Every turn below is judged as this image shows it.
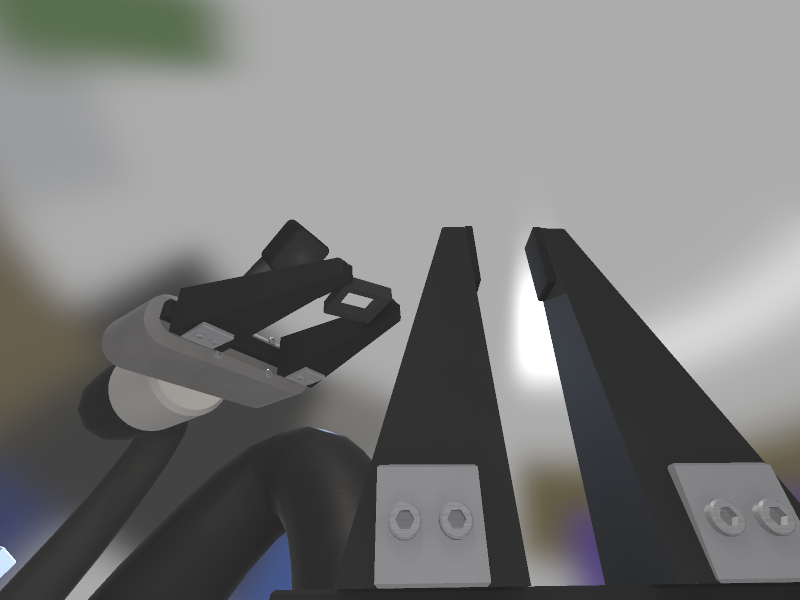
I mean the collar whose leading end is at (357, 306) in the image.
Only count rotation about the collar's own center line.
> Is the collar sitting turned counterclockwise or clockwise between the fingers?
Counterclockwise
